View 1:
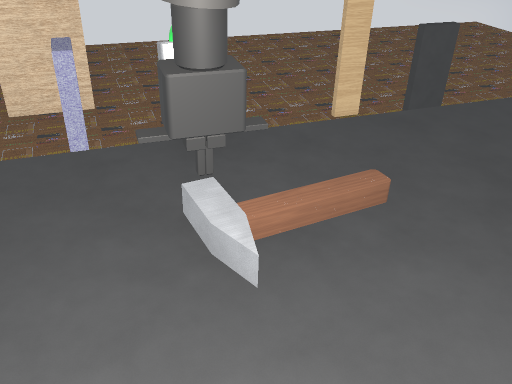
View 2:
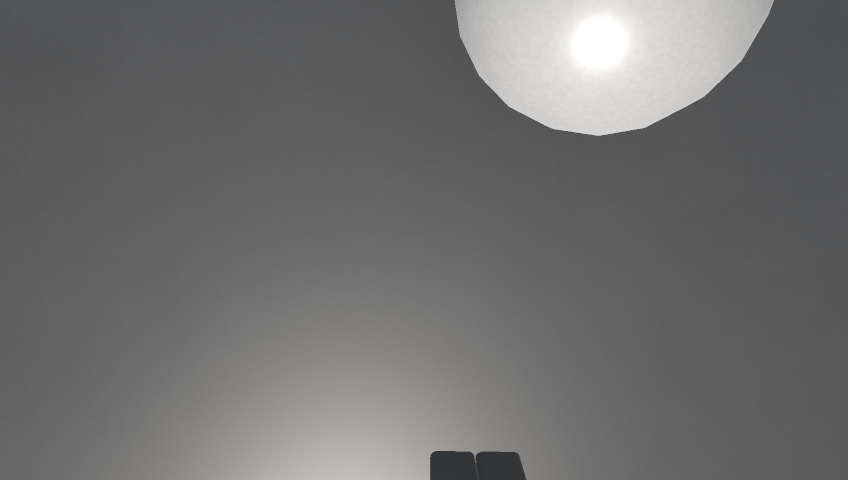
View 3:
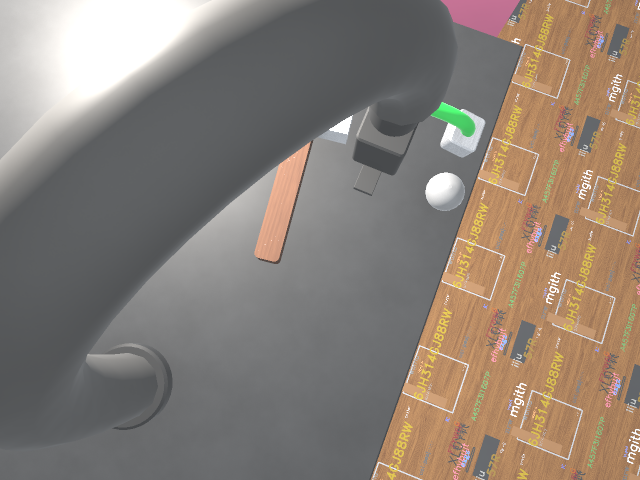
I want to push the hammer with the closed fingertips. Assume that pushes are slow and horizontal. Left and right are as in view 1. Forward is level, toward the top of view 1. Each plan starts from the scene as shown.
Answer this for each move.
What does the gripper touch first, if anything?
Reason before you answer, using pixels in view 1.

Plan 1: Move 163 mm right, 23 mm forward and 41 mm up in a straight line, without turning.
Path of the gripper's tip: (204, 173) to (363, 131)
Height above the table: 13 mm to 54 mm
Nothing is in the way.
Answer: Nothing

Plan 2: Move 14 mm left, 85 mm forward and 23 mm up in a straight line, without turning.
Path of the gripper's tip: (204, 173) to (199, 119)
Height above the table: 13 mm to 36 mm
After 64 mm, a finger hits the ball at (203, 129).
Answer: The ball

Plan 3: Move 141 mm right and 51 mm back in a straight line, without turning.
Path of the gripper's tip: (204, 173) to (348, 202)
Height above the table: 13 mm to 13 mm
After 100 mm, a finger hits the hammer at (308, 185).
Answer: The hammer

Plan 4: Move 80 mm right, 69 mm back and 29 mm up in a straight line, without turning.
Path of the gripper's tip: (204, 173) to (287, 183)
Height above the table: 13 mm to 43 mm
Nothing is in the way.
Answer: Nothing

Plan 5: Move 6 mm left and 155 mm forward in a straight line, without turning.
Path of the gripper's tip: (204, 173) to (211, 115)
Height above the table: 13 mm to 13 mm
After 61 mm, a finger hits the ball at (204, 137).
Answer: The ball
